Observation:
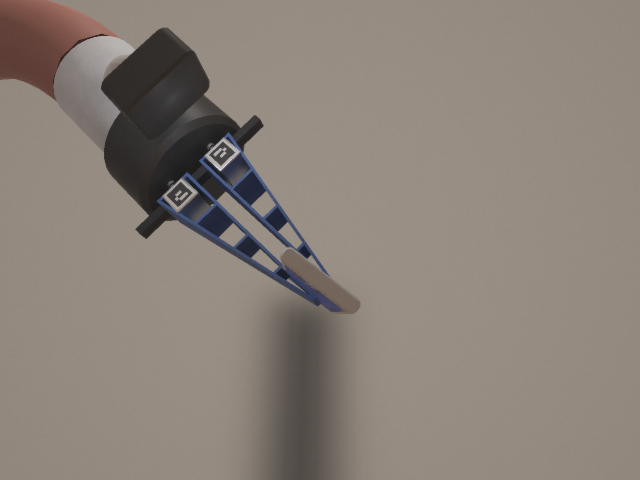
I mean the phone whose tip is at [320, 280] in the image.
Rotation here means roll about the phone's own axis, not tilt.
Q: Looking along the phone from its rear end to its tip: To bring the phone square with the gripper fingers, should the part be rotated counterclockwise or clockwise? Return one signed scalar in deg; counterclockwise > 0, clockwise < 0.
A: 6.7
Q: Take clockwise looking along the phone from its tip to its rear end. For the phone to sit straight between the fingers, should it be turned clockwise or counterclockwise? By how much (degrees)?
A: Clockwise, 6.7°
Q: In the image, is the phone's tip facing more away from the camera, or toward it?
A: Toward
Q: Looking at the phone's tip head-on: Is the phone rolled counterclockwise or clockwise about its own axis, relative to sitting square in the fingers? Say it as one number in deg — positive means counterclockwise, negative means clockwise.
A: 6.7
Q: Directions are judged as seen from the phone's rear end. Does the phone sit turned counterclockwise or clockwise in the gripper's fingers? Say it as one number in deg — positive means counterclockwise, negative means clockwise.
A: -6.7
